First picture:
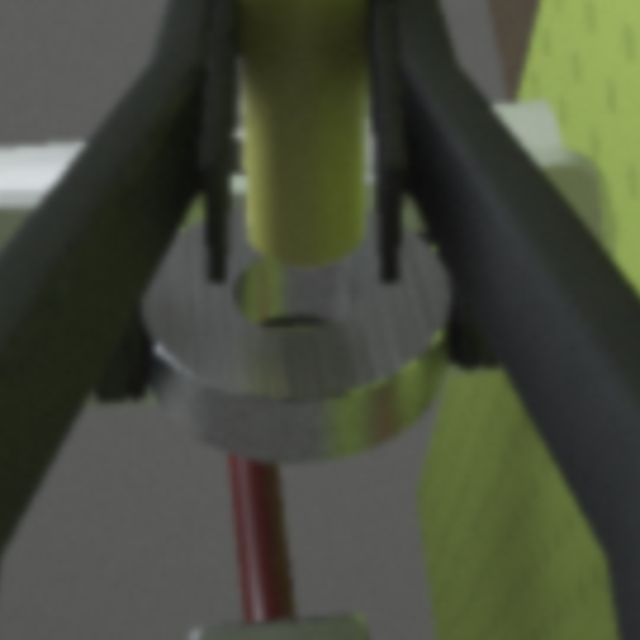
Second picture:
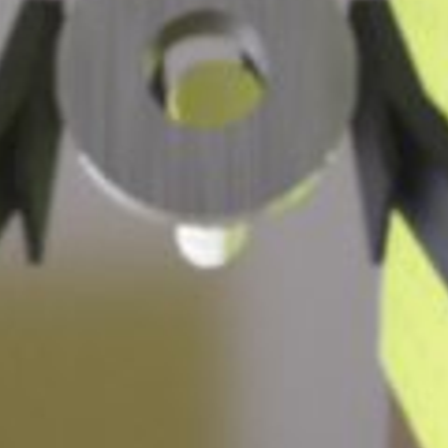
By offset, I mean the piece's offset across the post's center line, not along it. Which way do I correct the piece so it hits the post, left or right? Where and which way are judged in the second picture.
right
